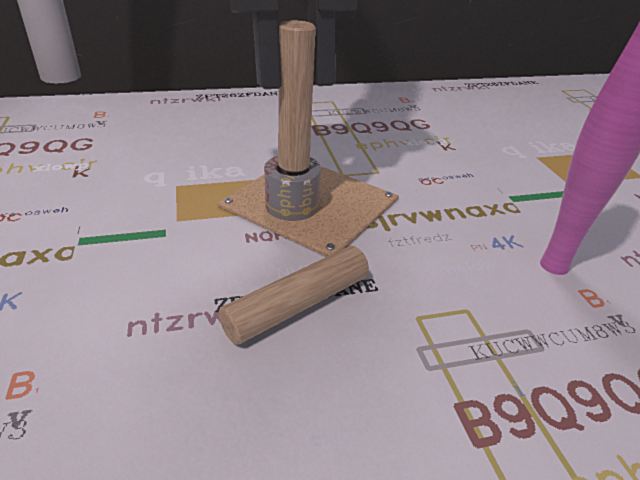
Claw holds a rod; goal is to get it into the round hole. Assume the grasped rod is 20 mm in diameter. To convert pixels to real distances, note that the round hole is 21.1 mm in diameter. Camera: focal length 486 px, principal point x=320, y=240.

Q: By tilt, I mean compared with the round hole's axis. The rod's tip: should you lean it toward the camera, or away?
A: away

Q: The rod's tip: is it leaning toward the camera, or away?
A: toward
